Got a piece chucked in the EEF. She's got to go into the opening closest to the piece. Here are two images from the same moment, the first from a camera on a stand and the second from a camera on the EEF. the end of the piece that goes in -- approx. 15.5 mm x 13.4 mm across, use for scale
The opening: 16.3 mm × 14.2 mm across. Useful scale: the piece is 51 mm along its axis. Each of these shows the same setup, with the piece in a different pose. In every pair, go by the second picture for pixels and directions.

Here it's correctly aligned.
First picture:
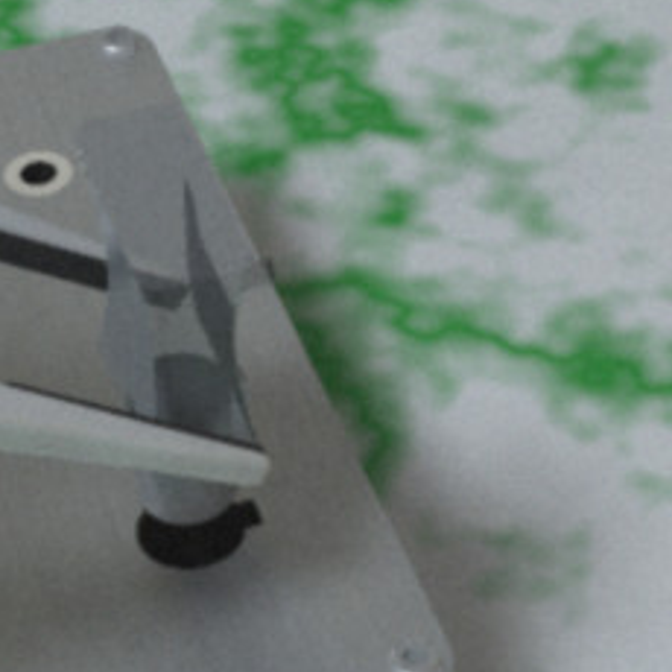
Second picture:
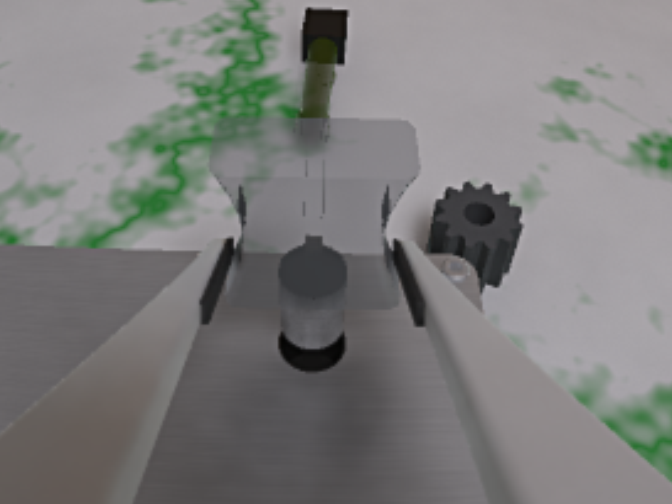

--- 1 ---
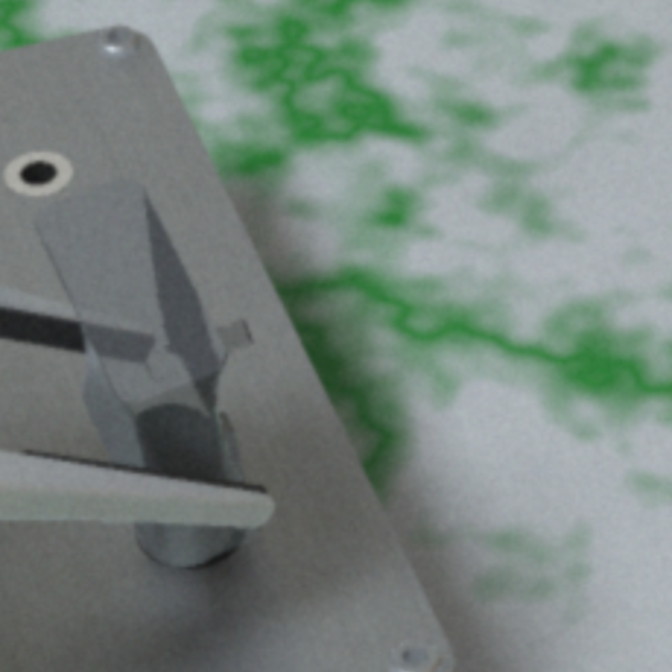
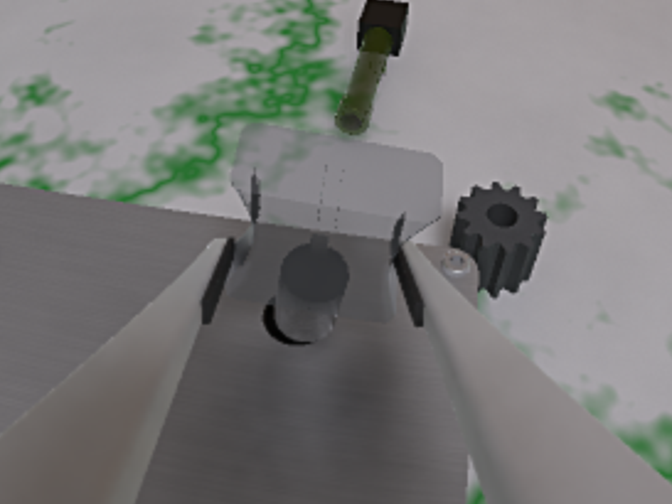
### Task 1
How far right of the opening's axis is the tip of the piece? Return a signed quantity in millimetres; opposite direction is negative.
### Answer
1.7

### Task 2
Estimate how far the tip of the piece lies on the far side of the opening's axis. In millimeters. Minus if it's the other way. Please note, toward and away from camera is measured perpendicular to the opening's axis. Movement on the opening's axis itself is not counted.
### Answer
-1.4
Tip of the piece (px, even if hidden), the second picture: [304, 315]

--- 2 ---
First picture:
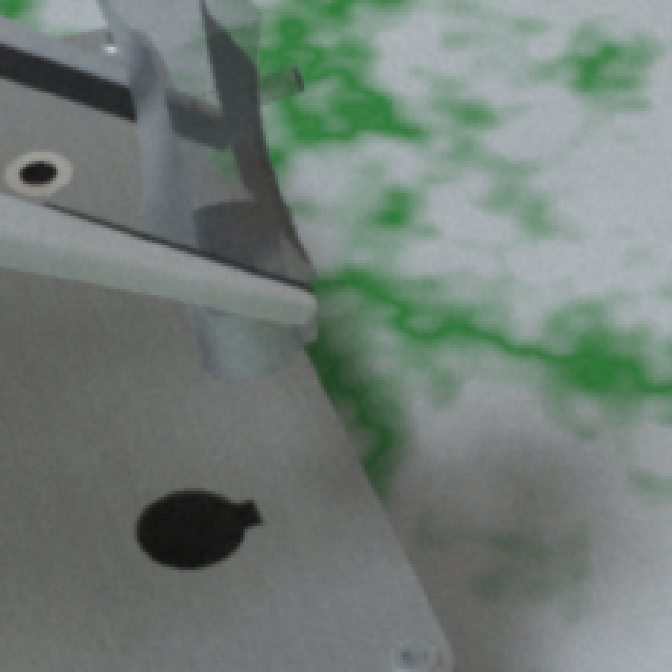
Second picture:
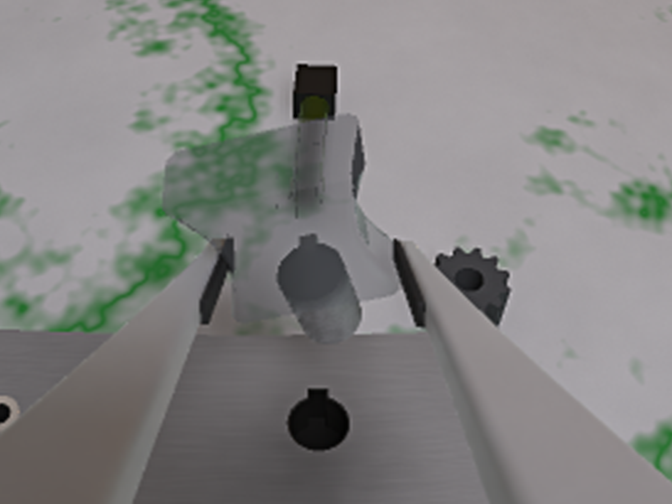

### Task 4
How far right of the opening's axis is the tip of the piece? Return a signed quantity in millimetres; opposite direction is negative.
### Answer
2.1

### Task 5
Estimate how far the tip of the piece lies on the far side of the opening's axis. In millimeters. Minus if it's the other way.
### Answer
9.5
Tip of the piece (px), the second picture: [332, 317]

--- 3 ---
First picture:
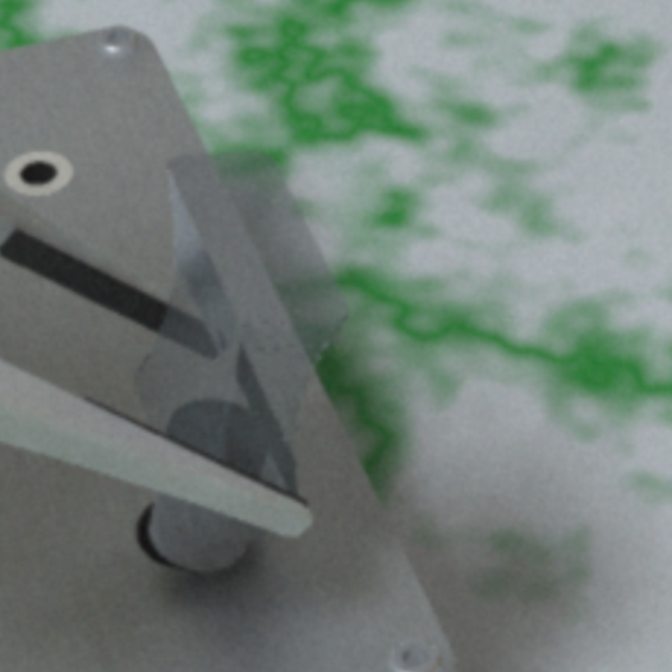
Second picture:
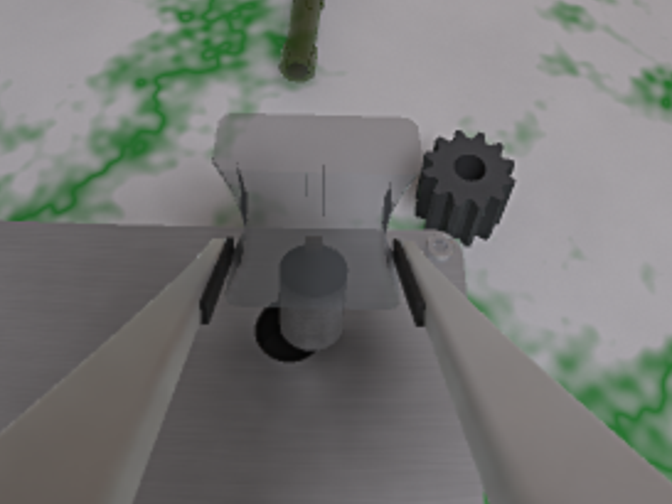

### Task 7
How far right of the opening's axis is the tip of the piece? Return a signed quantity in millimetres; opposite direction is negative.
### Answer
4.7

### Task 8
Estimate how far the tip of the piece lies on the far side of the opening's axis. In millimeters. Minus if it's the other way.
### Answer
-0.4
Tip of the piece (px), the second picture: [311, 325]

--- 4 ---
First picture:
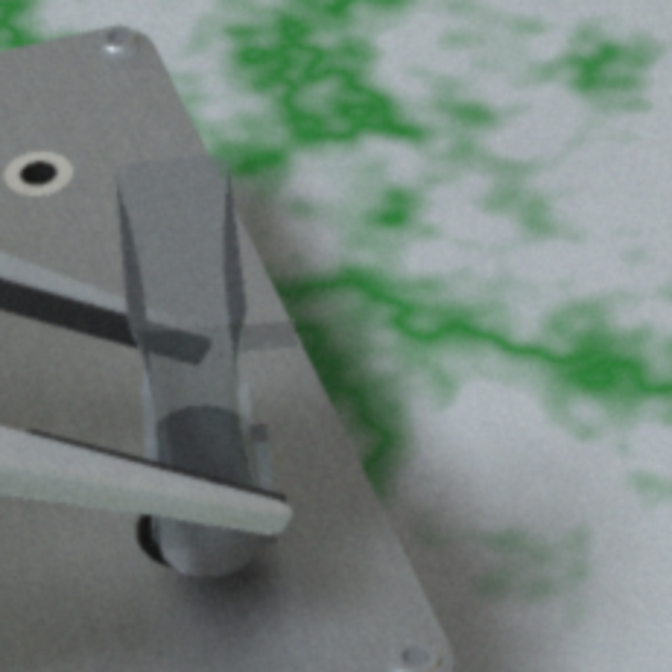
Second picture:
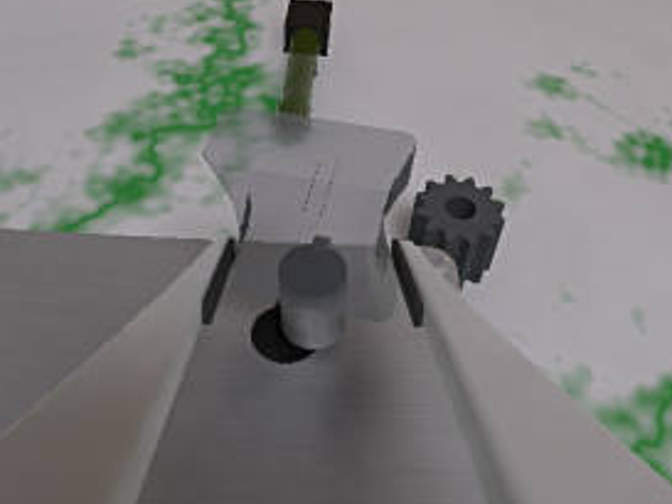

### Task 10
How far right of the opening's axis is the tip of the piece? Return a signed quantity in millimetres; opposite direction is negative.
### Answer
5.9

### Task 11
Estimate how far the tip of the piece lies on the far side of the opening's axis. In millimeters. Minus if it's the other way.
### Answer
1.2
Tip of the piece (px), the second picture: [313, 324]
